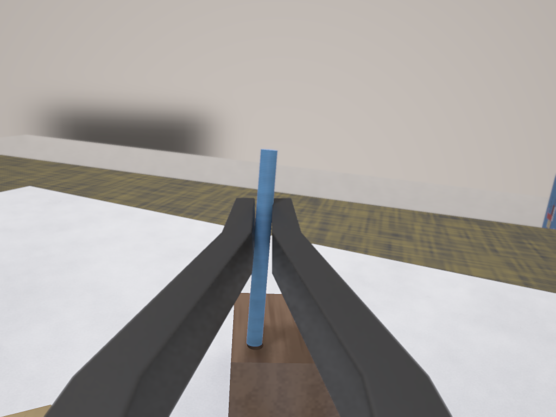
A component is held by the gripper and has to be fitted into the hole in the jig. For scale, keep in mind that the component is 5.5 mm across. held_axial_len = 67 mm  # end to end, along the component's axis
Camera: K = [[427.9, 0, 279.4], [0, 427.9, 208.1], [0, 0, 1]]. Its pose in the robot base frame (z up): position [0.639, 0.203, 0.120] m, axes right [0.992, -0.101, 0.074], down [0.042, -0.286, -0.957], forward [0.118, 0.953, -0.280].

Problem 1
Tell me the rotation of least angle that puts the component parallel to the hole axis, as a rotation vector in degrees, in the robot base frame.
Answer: [6, -1, 0]
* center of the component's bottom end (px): (254, 342)
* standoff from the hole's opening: 2.3 mm
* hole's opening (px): (255, 345)

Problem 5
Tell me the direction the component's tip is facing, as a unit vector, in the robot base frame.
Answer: [-0.02, -0.10, -0.99]
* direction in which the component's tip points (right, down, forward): [-0.08, 0.98, 0.18]
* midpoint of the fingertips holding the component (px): (263, 217)

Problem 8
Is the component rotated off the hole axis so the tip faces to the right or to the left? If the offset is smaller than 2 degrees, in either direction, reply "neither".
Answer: neither

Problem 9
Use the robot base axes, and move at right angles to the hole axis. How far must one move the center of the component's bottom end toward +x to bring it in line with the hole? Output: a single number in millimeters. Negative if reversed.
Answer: 0.5
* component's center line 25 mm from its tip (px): (259, 274)
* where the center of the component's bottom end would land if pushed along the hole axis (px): (253, 348)

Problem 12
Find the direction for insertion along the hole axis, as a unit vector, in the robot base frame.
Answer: [0.00, 0.00, -1.00]

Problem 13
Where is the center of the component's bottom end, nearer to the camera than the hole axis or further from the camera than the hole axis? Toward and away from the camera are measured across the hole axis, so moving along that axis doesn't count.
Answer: nearer

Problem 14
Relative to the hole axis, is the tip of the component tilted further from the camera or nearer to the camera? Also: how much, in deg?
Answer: nearer, 6 degrees

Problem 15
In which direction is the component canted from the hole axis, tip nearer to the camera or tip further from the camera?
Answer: nearer
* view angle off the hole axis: 56 degrees
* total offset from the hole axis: 1.9 mm
